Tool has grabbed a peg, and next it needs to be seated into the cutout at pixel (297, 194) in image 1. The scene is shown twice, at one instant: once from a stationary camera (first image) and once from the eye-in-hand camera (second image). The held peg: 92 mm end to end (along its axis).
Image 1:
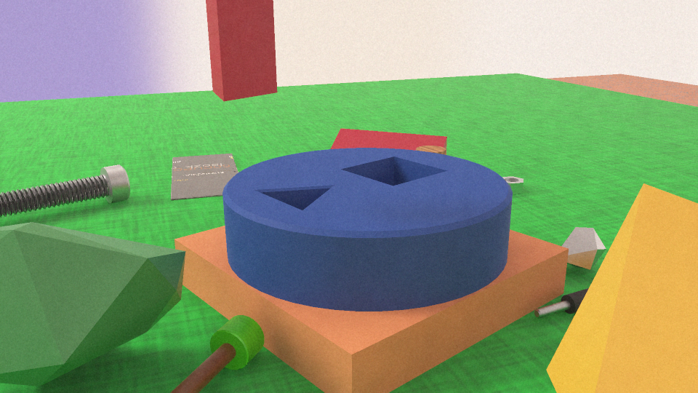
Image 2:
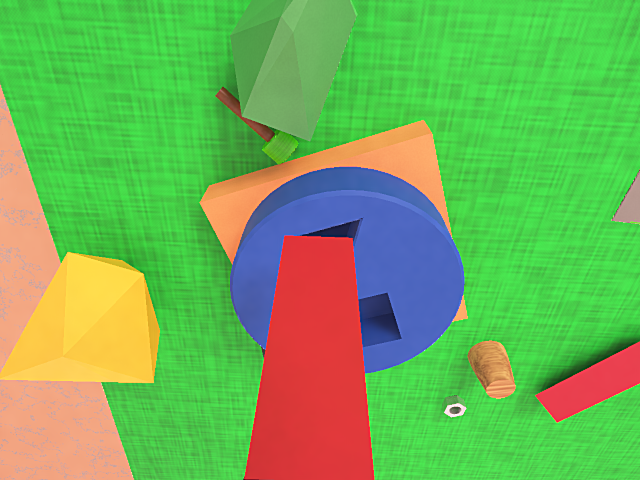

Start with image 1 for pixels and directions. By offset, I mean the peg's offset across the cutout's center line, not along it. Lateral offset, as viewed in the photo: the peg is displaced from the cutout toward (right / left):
Left
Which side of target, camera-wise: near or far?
Near.
